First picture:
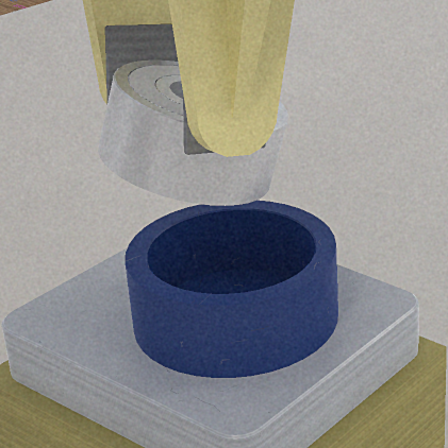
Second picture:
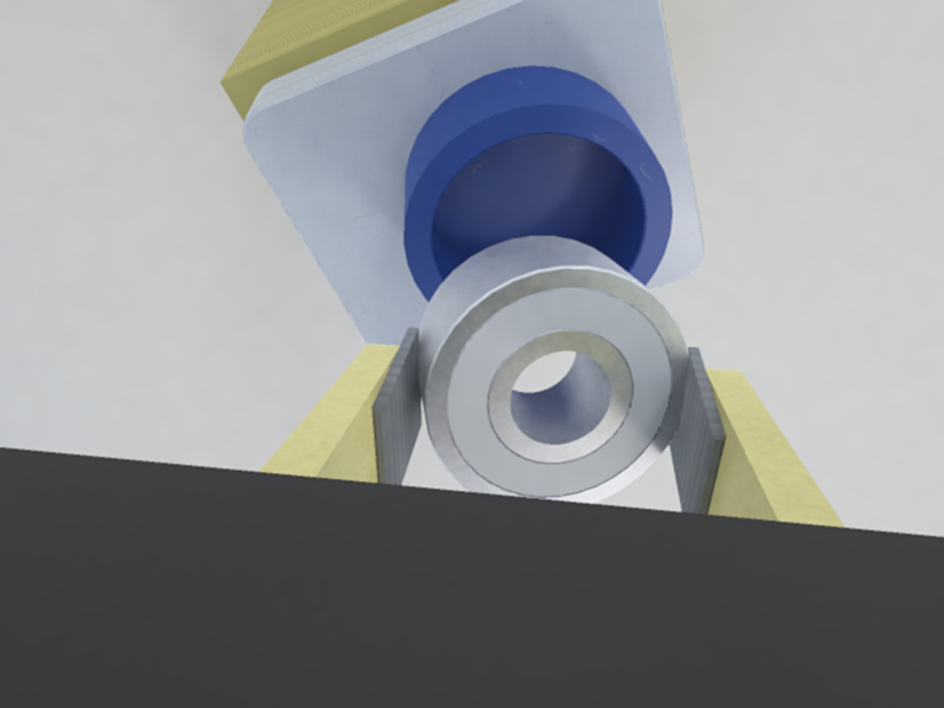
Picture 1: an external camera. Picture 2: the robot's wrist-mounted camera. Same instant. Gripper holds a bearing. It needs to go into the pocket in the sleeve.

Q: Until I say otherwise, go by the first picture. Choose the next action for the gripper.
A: Swing the bearing's tail end 17 deg to the left and 2 deg toward the viewer, pivoting on its leading end. Move the bearing 8.7 mm to the right. Then guide it straight in.
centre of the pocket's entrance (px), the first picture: (231, 248)
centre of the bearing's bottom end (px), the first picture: (185, 165)
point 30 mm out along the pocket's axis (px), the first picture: (222, 132)
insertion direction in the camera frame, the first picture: [-0.02, 0.88, 0.48]
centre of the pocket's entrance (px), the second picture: (538, 238)
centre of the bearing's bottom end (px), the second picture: (533, 352)
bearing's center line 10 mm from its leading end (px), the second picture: (548, 377)
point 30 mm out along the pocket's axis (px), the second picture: (566, 341)
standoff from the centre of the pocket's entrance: 22.6 mm
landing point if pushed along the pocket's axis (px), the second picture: (517, 276)
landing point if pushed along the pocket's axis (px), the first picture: (194, 251)
